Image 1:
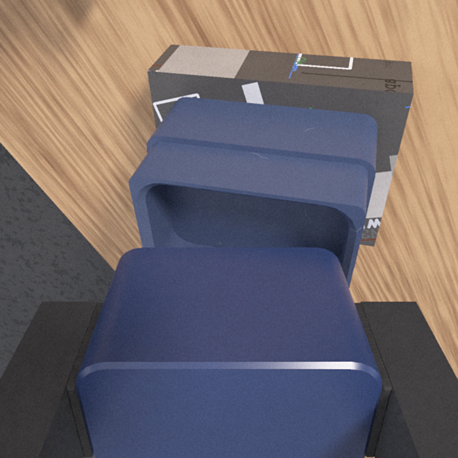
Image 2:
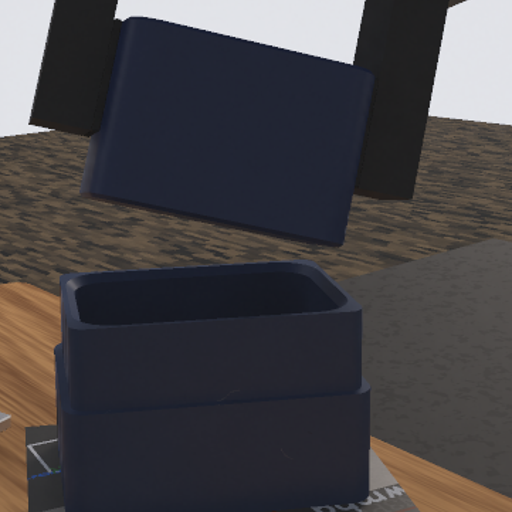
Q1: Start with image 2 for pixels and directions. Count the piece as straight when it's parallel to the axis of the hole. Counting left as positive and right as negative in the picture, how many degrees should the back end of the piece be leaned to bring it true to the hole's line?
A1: 12°
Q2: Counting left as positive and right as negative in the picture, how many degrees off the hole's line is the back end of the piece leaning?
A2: -12°
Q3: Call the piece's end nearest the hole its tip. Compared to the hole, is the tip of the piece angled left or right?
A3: Left.
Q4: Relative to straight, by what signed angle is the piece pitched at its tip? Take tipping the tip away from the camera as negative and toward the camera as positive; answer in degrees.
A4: +14°
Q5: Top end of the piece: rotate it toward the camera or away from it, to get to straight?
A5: Toward
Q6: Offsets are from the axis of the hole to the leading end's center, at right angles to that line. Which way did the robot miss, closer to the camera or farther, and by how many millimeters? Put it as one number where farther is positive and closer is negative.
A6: -3 mm
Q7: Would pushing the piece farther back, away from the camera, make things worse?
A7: No
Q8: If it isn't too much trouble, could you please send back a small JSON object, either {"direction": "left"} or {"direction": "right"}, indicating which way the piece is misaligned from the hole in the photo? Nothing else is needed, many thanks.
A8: {"direction": "right"}
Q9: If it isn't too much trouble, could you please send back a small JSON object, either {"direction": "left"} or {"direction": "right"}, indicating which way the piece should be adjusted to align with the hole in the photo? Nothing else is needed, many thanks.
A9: {"direction": "left"}
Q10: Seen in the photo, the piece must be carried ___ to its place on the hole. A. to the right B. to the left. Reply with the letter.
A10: B
